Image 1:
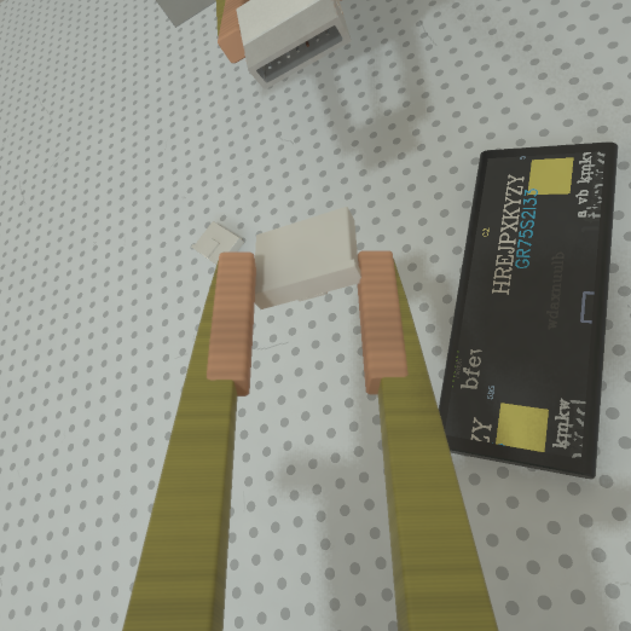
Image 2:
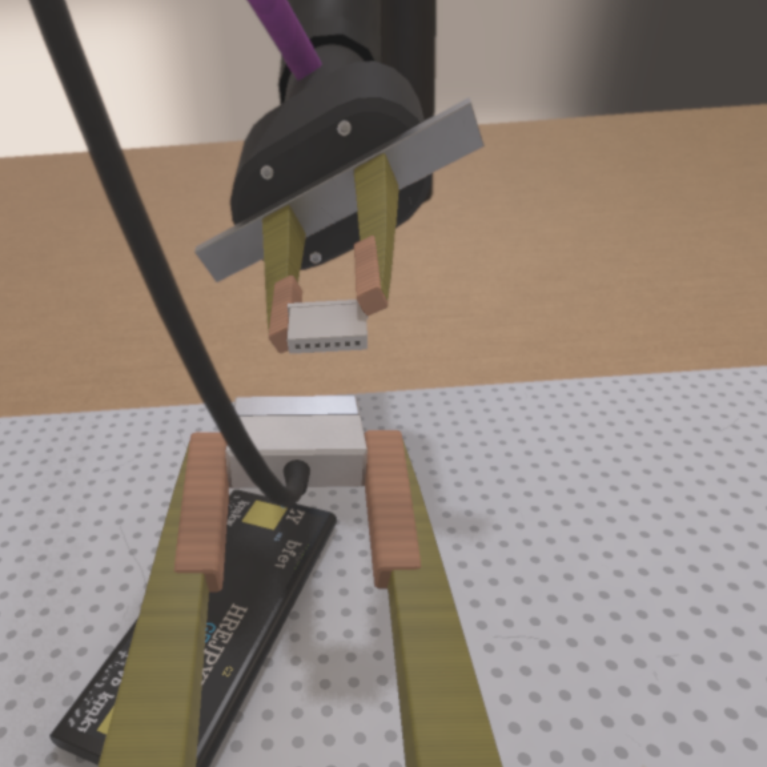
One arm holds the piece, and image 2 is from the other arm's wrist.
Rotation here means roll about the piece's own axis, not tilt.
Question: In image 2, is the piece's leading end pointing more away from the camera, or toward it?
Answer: toward
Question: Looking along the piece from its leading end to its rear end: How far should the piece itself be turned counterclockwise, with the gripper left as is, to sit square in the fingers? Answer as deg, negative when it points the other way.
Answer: 24
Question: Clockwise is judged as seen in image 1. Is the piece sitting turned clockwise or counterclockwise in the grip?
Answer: counterclockwise
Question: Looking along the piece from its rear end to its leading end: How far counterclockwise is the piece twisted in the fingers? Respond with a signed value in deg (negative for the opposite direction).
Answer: 24
